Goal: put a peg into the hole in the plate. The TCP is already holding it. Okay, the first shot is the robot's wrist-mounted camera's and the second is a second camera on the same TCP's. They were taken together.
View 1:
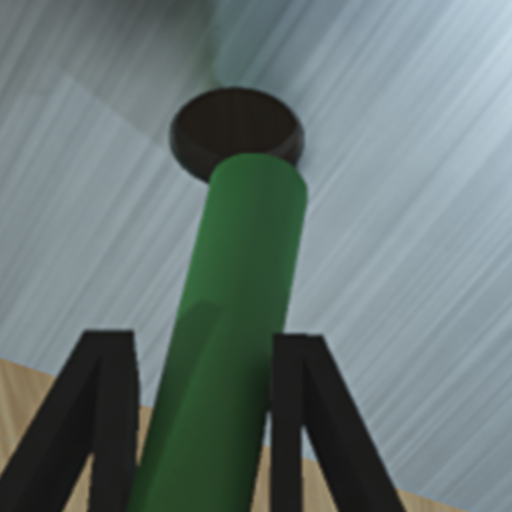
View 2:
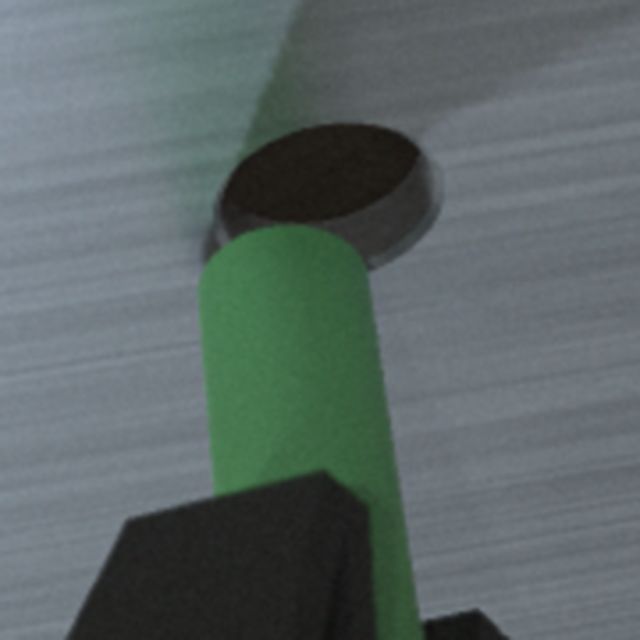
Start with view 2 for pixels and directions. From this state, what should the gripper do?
Swing the peg's tail end 3° right and 7° away from the camera, pivoting on its tip. Shift the peg 3 mm right and 3 mm toward the camera. Then slide it straight in.
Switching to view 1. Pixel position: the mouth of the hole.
(236, 139)
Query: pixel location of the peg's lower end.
(259, 190)
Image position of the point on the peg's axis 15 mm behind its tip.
(226, 339)
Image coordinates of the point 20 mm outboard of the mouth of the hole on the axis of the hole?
(229, 341)
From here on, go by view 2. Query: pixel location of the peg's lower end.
(283, 289)
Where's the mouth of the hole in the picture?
(329, 205)
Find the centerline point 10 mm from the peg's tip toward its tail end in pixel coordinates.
(303, 456)
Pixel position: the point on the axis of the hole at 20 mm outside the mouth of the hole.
(414, 586)
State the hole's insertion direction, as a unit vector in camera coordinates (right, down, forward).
[-0.19, -0.75, 0.63]
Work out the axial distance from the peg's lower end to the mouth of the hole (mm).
2
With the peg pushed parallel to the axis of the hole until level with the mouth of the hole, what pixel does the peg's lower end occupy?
(278, 261)
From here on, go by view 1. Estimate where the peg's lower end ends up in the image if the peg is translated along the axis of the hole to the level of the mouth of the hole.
(259, 176)
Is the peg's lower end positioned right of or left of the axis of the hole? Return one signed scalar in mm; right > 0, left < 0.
+2
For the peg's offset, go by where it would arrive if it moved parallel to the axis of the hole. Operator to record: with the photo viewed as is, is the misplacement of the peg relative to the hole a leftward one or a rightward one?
Rightward
